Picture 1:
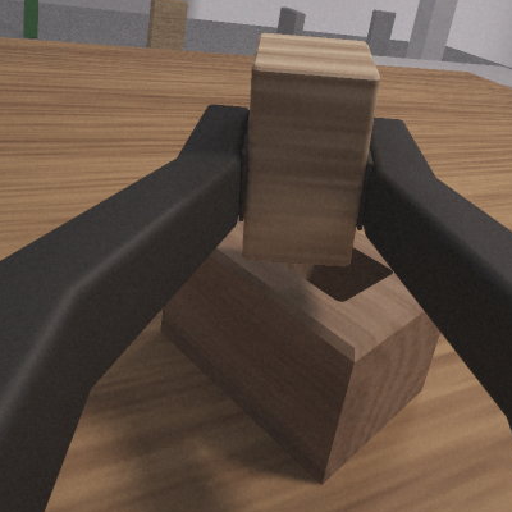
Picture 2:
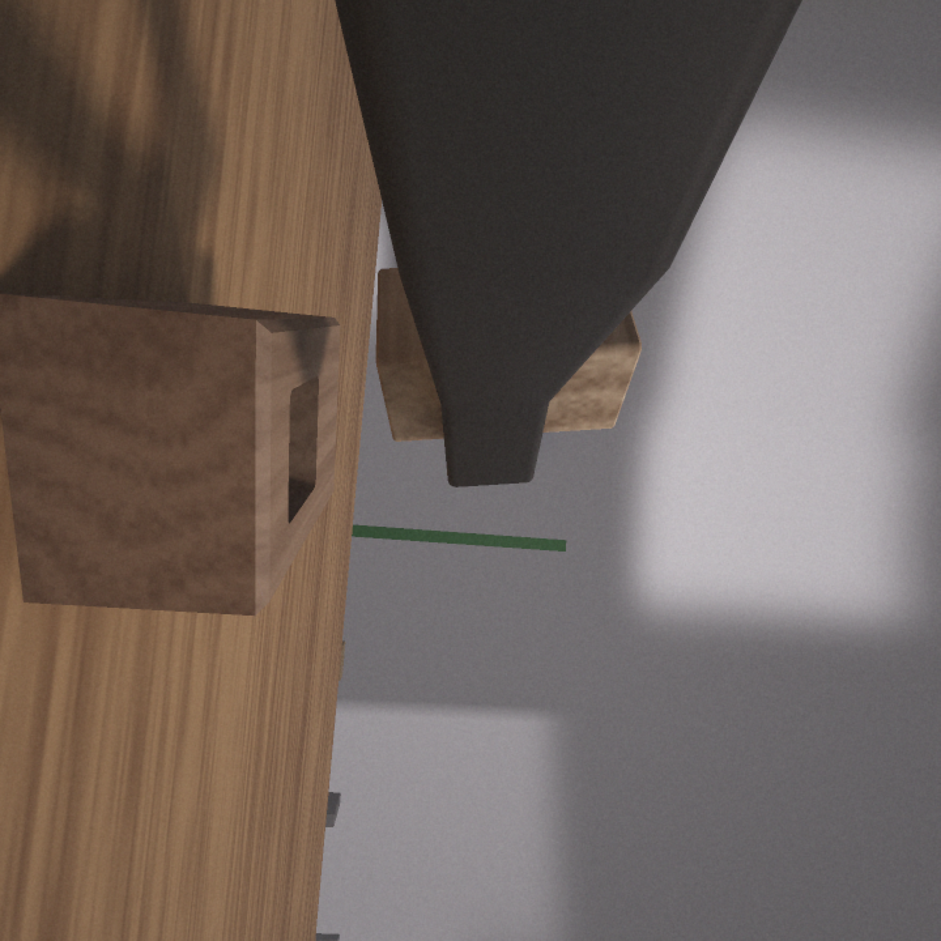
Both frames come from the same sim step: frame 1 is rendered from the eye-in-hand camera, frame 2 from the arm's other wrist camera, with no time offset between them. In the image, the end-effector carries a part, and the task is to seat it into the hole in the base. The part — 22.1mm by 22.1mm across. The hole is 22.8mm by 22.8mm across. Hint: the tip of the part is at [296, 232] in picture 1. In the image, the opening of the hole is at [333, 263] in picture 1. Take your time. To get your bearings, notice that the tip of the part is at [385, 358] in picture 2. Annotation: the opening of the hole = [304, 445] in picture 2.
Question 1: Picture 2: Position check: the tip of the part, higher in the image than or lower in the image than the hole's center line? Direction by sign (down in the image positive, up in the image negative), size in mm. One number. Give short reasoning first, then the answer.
Tip at [385, 358], hole at [304, 445]
Gap along the axis ≈ 13.6 mm
Pushed straight in, it lands at [307, 350]
Its miss has a component of 94.2 px up in the image
Scale that way ≈ 5.64 px/mm
Offset = 94.2 / 5.64 = 16.7 mm
=> -16.7
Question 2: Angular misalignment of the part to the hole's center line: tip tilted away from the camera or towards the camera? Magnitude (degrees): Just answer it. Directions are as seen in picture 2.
2° away
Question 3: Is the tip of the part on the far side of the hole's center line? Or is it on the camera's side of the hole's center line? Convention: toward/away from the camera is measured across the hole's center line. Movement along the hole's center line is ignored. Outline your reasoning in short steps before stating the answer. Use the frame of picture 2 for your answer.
Picture 2: tip at [385, 358], hole at [304, 445]
Picture 1: tip at [296, 232], hole at [333, 263]
Let g be the gap along the axis, d the offset away from picture 2's camera, and s the offset downward in picture 2
s ≈ -16.7 mm
In picture 2 it looks 12.6 mm out along the axis: 0.98 g + 0.2 d + 0.02 s = 12.6
In picture 1 it looks -9.3 mm across the axis (right is positive): -0.75 d + 0.66 s = -9.3
Solving: g = 13.7 mm, d = -2.3 mm
=> camera's side
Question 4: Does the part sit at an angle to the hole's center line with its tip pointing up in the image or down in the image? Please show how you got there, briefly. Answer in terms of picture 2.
Tip at [385, 358]
30 mm back along its center line: [554, 348]
If it were straight, that would be at [552, 374]
The difference has a component of 25.3 px up in the image
At about 5.64 px/mm, that's 25.3 / 5.64 = 4.5 mm
Its back end leans asin(4.5 / 30) = 9° that way, so its tip points down in the image
=> down
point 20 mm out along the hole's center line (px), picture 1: [349, 191]
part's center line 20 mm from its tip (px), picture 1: [304, 151]
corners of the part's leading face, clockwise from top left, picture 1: [252, 202], [340, 209], [347, 266], [244, 259]
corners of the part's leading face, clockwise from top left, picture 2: [378, 269], [393, 355], [393, 441], [375, 362]
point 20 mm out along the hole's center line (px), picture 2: [414, 454]
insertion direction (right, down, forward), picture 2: [-0.99, -0.08, -0.08]
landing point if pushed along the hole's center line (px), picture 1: [285, 284]
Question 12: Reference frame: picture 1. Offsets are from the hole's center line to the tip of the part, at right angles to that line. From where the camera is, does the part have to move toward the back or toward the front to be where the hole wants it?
back
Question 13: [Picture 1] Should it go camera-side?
No.
